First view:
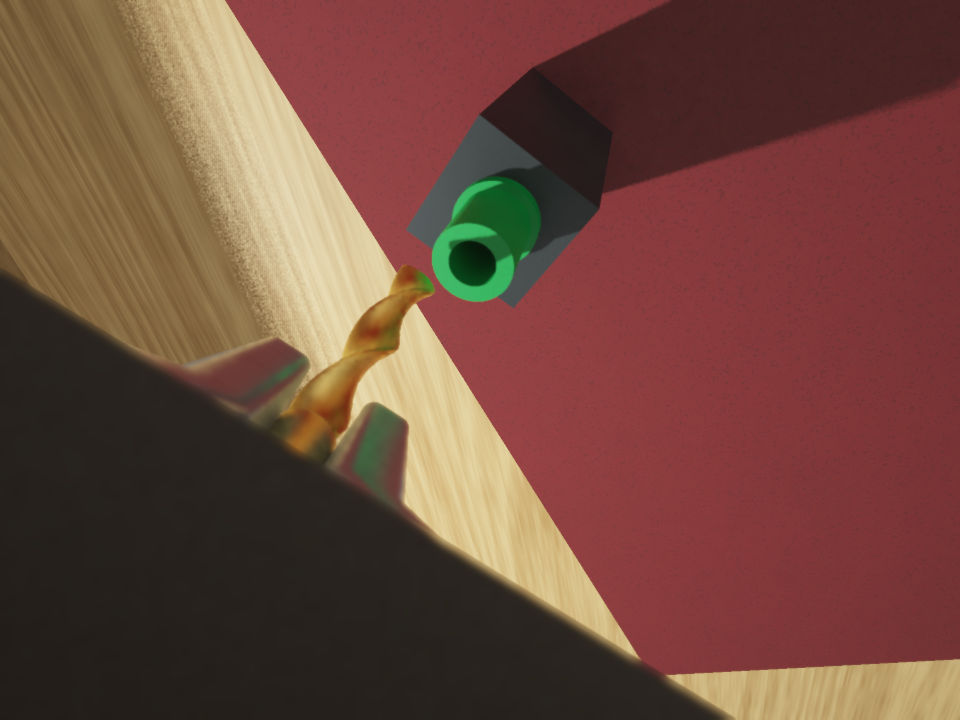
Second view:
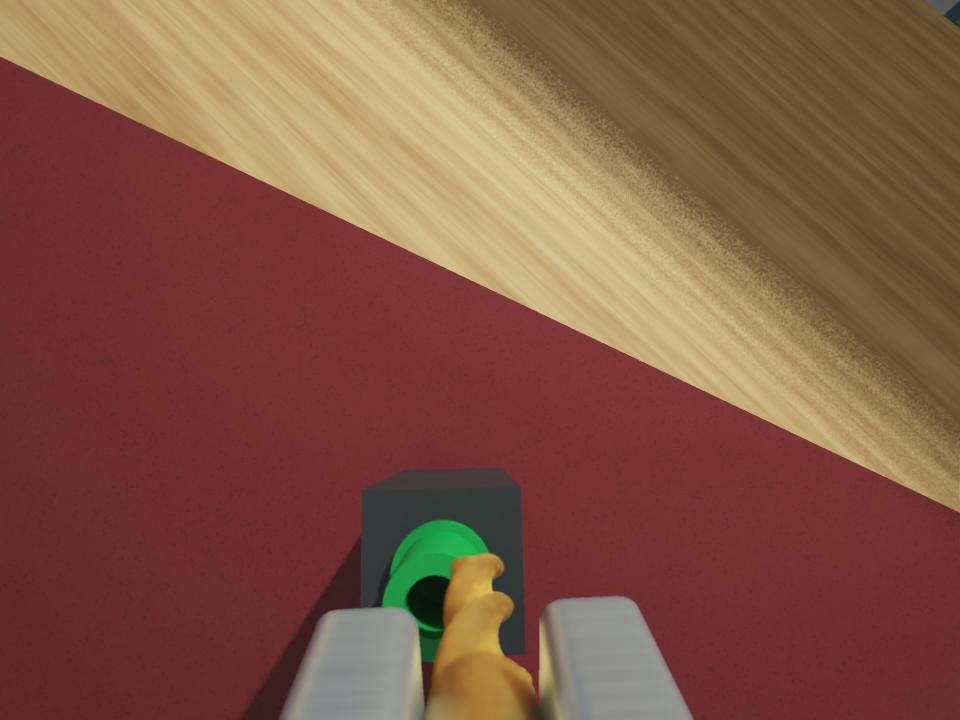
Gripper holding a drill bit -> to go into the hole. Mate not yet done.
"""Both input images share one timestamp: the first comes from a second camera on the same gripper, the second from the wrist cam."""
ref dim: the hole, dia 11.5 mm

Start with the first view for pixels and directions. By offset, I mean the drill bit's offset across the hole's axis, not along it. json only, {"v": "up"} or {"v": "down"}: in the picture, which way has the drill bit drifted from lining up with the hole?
{"v": "down"}
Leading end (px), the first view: [418, 279]
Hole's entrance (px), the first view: [472, 264]
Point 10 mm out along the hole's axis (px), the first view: [461, 283]
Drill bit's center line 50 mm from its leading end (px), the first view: [318, 418]
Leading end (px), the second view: [476, 568]
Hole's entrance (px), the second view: [434, 607]
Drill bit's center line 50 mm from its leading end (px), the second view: [481, 691]
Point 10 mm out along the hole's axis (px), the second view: [430, 624]
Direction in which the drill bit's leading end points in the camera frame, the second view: [-0.02, 0.14, 0.99]
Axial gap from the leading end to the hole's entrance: 6 mm
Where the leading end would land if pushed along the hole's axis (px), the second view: [476, 561]
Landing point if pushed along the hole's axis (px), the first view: [426, 268]
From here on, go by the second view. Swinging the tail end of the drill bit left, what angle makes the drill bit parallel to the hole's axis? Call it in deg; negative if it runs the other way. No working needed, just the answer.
0
